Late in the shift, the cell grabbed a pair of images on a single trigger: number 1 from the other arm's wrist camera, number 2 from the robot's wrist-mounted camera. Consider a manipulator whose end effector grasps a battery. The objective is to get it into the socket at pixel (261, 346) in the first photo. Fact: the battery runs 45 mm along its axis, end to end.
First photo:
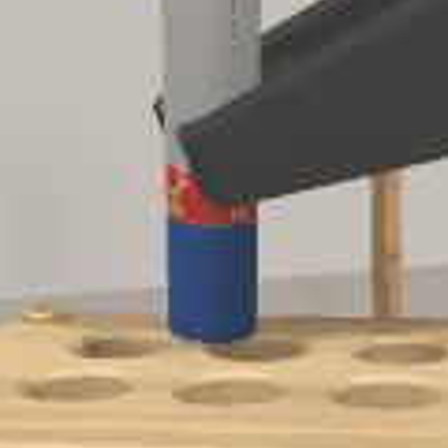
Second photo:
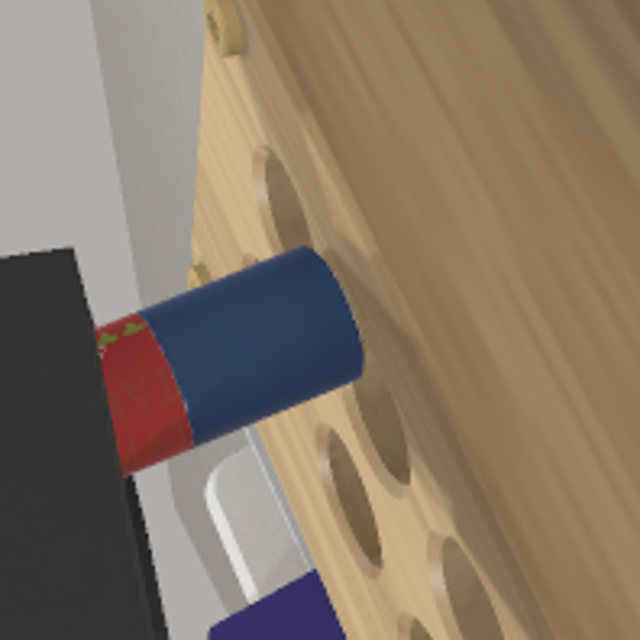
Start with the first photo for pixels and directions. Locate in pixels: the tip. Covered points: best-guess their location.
(212, 332)
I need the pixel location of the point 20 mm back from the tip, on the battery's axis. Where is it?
(211, 155)
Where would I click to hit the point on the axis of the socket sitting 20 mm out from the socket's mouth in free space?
(250, 165)
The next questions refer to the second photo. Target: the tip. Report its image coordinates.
(333, 310)
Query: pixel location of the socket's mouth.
(370, 411)
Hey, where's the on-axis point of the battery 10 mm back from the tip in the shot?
(208, 362)
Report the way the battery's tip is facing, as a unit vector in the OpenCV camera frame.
[0.92, -0.36, 0.15]
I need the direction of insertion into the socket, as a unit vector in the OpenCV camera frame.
[0.95, -0.28, 0.14]
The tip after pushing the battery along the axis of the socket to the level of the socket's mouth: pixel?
(340, 308)
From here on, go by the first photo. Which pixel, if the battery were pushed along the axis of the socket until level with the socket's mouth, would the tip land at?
(213, 336)
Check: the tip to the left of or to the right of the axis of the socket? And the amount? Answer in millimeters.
left, 5.5 mm
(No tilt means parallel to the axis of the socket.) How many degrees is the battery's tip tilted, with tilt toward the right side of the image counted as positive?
-3.8°
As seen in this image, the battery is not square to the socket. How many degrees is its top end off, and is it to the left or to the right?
3.8 degrees, to the right
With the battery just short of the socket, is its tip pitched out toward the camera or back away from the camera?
Back away from the camera
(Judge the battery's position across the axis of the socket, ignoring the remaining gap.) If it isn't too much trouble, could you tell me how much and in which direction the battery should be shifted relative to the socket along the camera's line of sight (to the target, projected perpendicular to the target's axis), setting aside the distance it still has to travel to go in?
5.4 mm toward the camera
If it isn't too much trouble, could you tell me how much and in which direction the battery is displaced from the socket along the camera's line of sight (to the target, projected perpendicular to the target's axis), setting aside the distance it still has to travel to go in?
5.4 mm away from the camera
